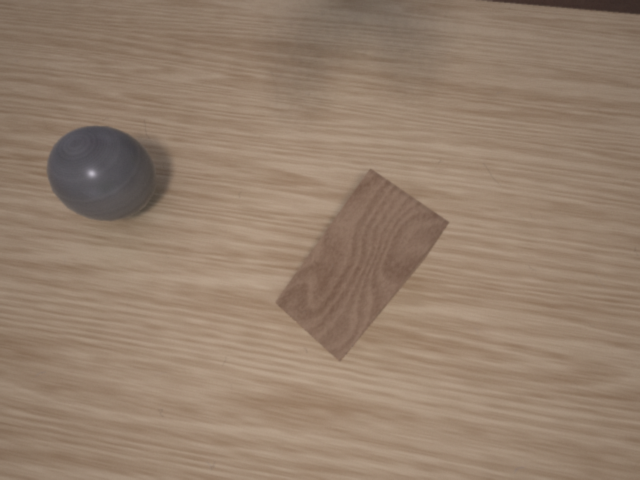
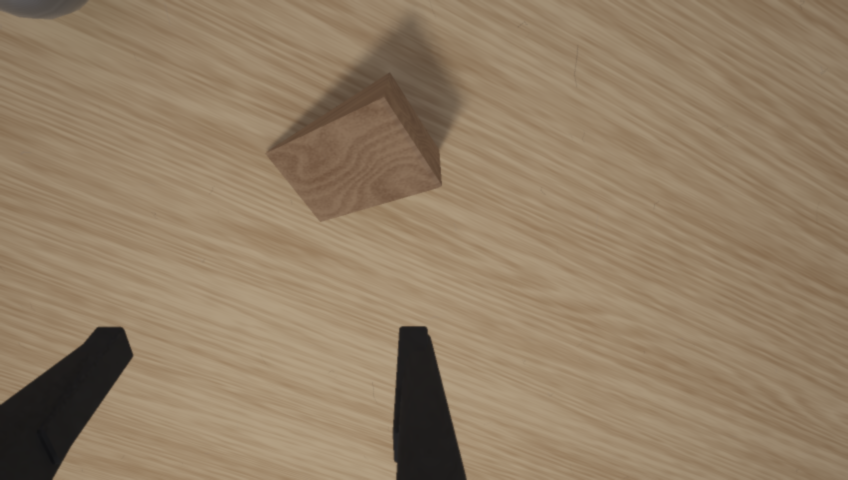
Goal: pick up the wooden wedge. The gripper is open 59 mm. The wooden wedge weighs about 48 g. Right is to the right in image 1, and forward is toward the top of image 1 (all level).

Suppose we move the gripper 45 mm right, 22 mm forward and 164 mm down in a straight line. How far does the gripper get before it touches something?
About 134 mm
